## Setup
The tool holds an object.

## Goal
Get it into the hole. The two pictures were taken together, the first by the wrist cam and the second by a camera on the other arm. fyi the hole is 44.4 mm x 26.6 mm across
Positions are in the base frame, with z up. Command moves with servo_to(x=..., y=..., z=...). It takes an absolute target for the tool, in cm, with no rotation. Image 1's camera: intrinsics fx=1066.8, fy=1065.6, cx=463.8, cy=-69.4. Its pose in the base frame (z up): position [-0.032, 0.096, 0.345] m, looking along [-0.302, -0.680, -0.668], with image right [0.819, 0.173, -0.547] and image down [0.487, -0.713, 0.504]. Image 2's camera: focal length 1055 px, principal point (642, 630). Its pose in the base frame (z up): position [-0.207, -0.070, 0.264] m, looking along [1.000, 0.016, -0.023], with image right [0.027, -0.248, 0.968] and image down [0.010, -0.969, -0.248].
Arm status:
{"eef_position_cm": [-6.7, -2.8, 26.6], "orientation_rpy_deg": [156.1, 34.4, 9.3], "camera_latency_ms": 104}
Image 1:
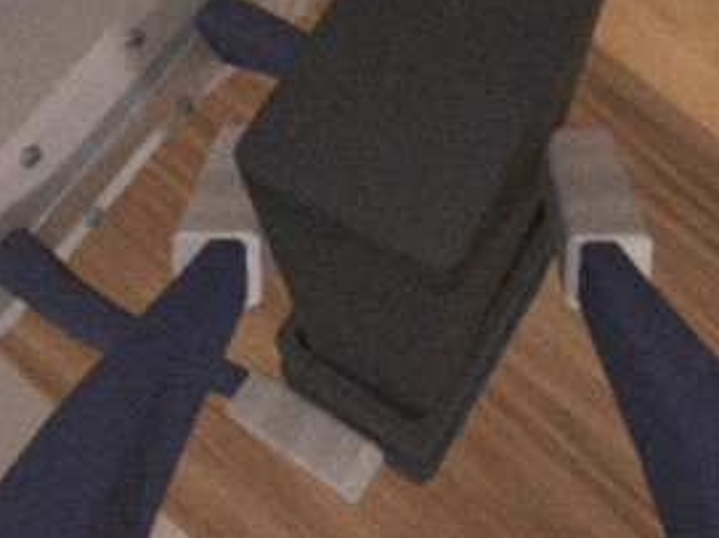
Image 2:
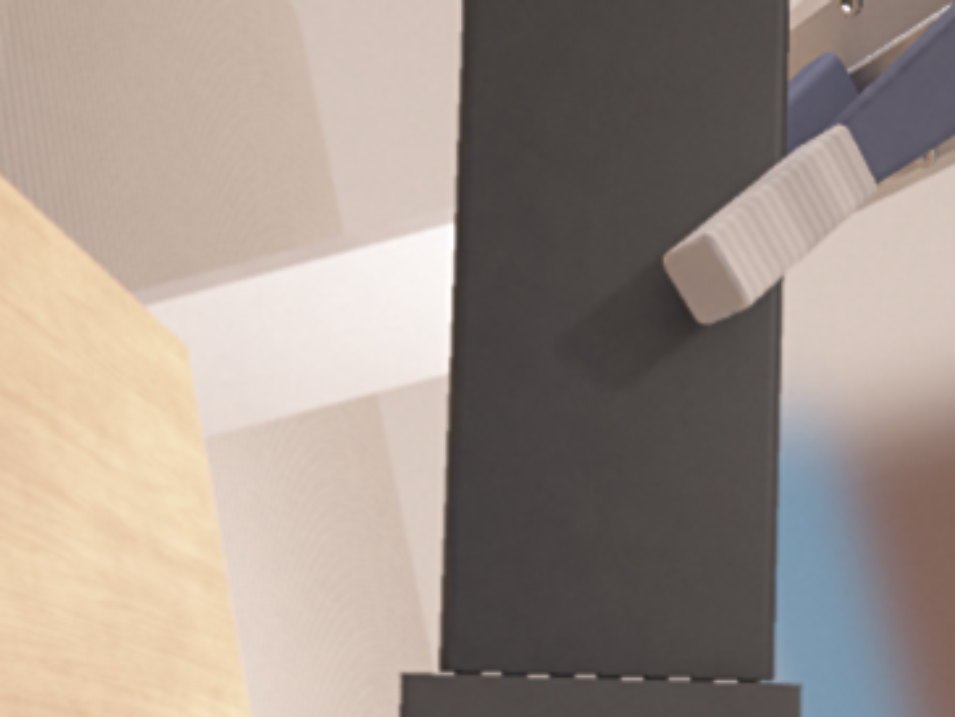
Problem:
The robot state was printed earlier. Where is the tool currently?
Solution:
[-6.7, -2.8, 26.6]
